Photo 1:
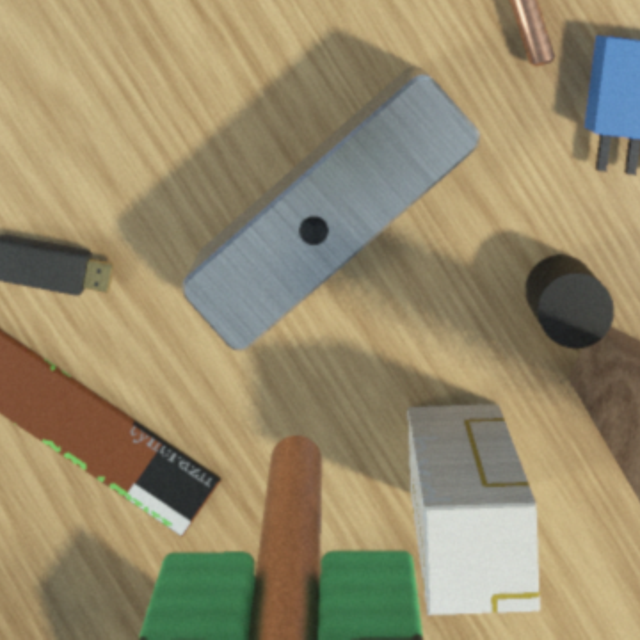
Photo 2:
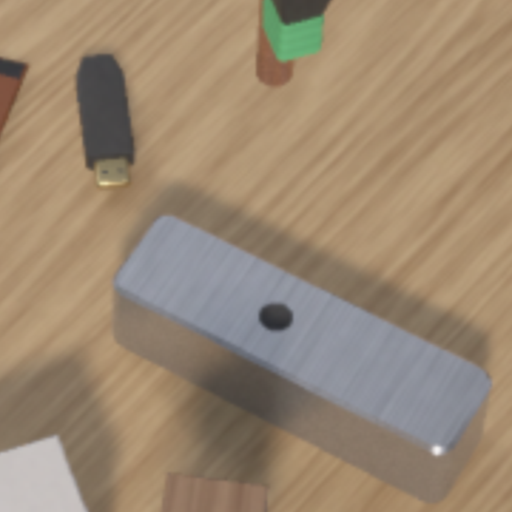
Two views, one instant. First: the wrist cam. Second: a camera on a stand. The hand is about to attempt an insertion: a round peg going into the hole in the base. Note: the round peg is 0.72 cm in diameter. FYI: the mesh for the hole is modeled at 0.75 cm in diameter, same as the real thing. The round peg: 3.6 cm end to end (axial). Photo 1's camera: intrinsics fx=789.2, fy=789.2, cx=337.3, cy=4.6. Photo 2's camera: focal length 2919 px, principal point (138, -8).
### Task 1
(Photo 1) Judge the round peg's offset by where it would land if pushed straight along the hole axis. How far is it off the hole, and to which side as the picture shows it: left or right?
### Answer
0.9 mm to the right

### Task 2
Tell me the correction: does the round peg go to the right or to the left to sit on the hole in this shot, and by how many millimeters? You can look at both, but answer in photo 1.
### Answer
To the left, 0.9 millimeters

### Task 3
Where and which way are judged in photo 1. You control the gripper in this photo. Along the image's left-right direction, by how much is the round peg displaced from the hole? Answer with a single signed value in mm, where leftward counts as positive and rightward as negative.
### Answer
-0.9 mm

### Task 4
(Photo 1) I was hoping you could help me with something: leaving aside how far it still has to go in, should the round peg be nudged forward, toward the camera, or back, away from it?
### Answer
forward

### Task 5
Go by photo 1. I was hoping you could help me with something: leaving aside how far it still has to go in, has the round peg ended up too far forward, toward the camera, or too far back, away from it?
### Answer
back
